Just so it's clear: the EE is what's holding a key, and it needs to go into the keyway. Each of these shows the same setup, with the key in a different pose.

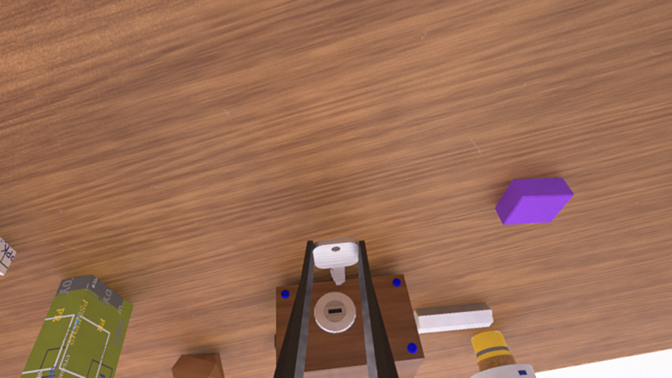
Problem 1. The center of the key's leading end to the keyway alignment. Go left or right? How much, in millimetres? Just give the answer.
Left, 2 mm

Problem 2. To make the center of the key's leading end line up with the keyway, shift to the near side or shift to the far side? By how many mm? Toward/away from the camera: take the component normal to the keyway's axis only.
Near side, 2 mm

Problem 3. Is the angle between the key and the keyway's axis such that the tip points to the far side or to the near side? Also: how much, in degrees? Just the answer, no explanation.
Far side, 0.4°

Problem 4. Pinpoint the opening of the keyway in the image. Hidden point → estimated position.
[335, 311]

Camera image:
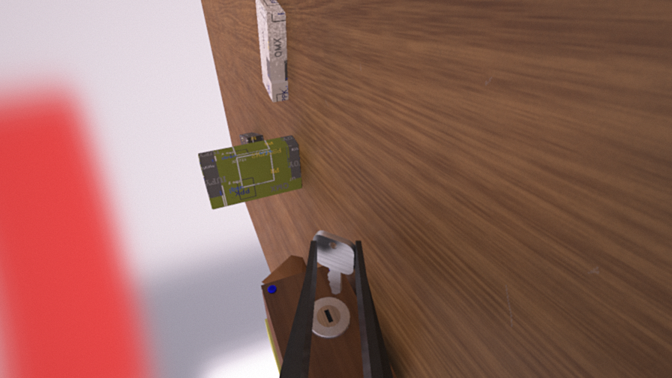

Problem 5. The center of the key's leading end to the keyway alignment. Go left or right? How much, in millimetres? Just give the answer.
Left, 3 mm

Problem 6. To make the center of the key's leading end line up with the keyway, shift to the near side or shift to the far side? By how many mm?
0 mm

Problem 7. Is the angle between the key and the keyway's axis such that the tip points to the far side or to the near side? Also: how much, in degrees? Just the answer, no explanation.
Near side, 2.9°

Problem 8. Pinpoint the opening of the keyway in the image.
[328, 315]

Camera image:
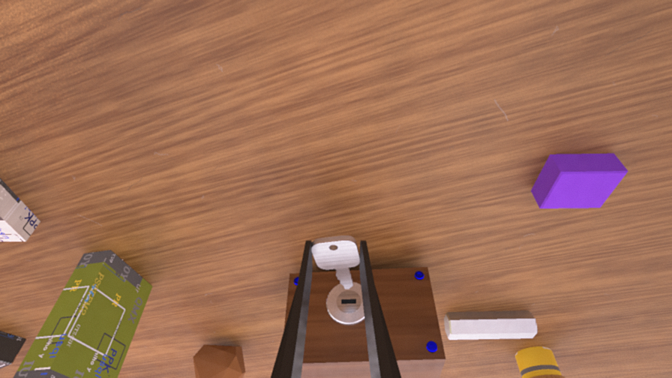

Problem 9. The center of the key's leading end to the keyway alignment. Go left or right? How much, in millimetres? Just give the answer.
0 mm

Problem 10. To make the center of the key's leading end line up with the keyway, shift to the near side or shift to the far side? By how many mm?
Near side, 2 mm

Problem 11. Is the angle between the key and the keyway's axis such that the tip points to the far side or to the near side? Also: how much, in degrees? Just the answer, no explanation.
Near side, 3.1°

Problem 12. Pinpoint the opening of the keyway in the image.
[348, 301]

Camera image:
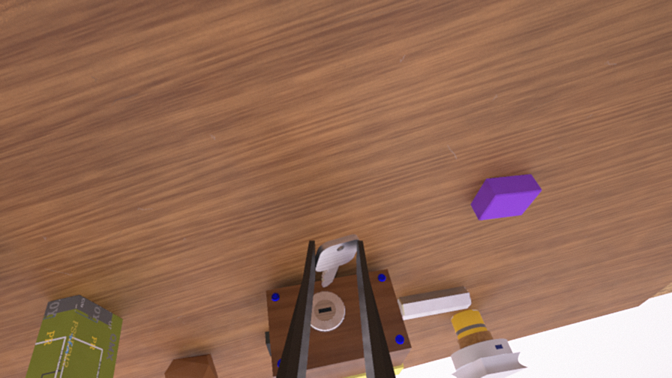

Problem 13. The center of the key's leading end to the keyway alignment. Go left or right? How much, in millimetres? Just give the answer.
0 mm

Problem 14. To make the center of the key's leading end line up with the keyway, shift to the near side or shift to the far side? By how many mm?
Far side, 1 mm

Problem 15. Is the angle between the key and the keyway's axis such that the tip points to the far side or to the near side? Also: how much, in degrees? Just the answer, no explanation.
Near side, 4.7°

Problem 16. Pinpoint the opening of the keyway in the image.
[324, 310]

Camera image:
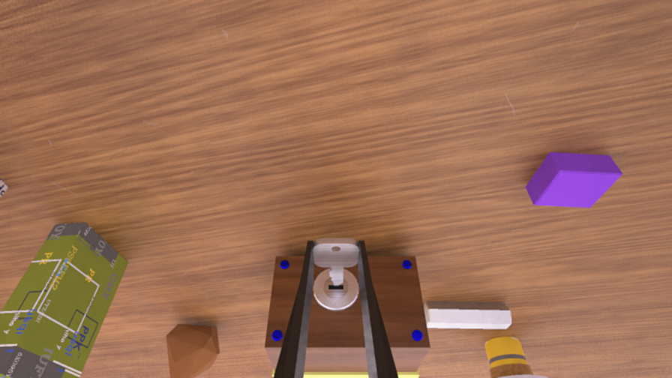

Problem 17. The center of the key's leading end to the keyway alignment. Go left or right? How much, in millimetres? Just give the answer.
0 mm

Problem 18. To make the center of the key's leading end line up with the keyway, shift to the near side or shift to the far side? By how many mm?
0 mm

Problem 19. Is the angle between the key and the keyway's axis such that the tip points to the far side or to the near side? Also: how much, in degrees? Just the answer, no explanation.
0.0°

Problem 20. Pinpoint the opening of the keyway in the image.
[335, 287]

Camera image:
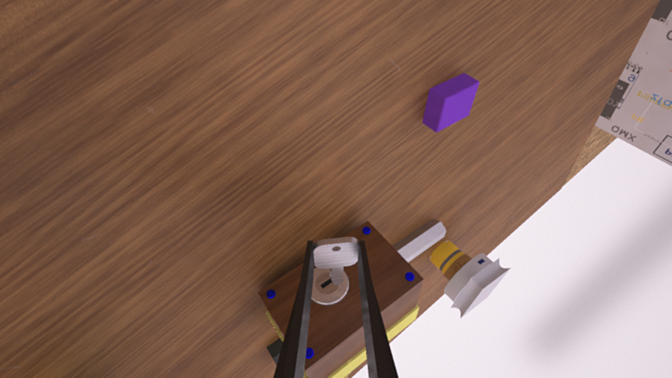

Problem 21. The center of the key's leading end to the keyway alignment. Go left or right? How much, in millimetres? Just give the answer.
Left, 4 mm

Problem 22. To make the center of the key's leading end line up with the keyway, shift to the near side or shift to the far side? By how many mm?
Far side, 7 mm

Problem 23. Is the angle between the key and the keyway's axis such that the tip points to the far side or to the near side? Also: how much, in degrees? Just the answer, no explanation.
Near side, 1.7°

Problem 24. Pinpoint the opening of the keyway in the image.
[327, 283]

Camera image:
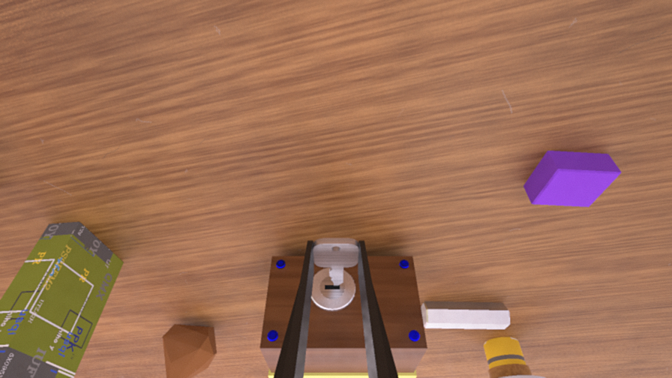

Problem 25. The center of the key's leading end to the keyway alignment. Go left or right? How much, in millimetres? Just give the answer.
Left, 2 mm

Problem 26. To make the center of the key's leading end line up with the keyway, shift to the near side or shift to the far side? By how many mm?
Near side, 1 mm

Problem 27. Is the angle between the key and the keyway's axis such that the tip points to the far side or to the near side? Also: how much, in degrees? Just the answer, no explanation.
0.0°

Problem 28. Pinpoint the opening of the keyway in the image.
[332, 287]
